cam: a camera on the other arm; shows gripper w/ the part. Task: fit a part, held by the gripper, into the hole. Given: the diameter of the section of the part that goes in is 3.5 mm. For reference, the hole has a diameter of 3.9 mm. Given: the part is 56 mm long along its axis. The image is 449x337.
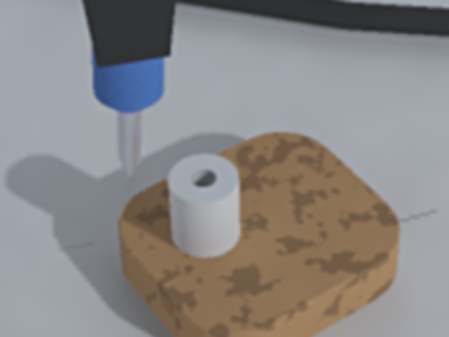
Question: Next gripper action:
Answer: Swing the part's tail end 3° left and 2° toward the camera, pivoting on its lower end. Shift the part 10.8 mm right and 0.9 mm away from the camera. Then slide it straight in.
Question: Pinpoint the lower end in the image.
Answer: (130, 181)
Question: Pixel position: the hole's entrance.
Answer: (203, 178)
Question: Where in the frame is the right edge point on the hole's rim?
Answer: (216, 177)
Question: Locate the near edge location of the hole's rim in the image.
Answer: (204, 187)
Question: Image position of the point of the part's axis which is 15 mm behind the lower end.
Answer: (129, 102)
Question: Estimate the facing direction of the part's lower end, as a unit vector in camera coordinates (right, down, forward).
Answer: [-0.07, 0.79, 0.60]
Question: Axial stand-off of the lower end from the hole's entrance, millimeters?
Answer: 1.4 mm
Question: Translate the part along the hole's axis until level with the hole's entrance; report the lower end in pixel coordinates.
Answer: (131, 188)
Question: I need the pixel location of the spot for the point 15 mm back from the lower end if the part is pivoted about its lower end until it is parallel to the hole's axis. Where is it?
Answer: (123, 105)
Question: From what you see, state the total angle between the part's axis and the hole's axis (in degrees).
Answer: 4°
